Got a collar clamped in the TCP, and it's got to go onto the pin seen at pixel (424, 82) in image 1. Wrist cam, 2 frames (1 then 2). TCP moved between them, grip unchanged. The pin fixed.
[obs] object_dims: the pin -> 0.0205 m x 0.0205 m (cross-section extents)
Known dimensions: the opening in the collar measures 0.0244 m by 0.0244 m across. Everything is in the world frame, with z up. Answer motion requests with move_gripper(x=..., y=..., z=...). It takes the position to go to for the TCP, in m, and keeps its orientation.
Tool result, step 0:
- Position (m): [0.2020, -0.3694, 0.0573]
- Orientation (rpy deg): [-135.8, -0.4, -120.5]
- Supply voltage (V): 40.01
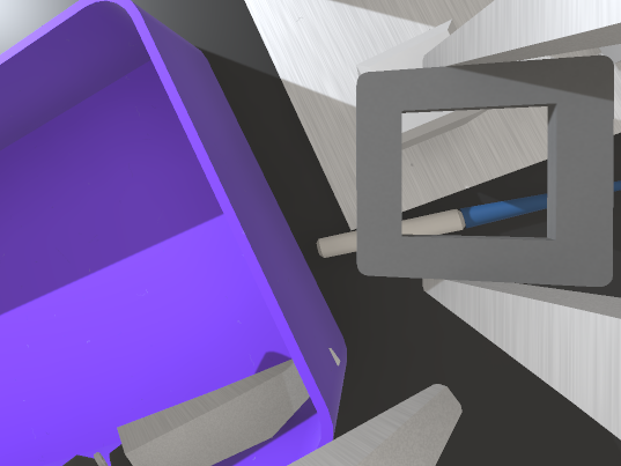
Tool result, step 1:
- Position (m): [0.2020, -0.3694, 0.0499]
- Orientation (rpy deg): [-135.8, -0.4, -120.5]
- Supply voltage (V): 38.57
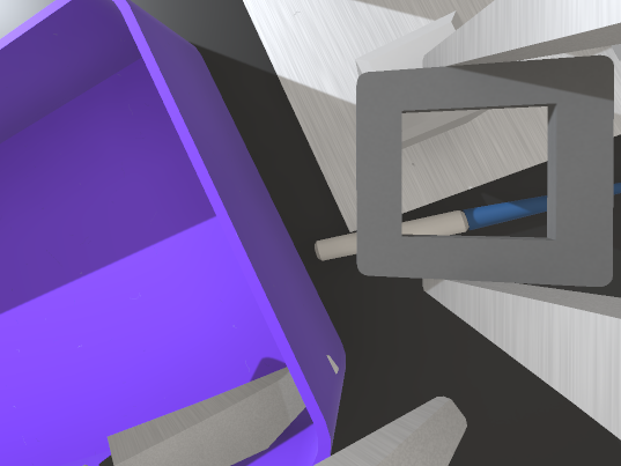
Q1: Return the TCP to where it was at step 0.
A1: move_gripper(x=0.2020, y=-0.3694, z=0.0573)
